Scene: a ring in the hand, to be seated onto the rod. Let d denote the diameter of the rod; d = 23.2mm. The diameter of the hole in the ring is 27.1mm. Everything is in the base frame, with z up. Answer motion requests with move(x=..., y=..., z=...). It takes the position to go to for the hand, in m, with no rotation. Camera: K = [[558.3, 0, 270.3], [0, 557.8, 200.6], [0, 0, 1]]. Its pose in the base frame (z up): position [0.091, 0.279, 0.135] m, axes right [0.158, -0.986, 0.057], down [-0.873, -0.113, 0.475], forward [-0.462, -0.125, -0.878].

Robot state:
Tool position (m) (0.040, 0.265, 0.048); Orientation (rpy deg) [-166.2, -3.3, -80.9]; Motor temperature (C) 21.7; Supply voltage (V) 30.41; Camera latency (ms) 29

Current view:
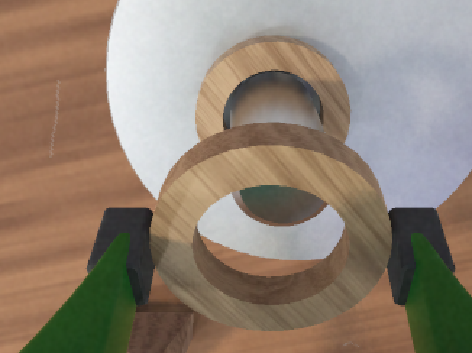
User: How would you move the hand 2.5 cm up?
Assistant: move(x=0.040, y=0.265, z=0.073)
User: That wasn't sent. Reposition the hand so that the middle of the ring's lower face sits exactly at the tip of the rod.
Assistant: move(x=0.041, y=0.261, z=0.033)
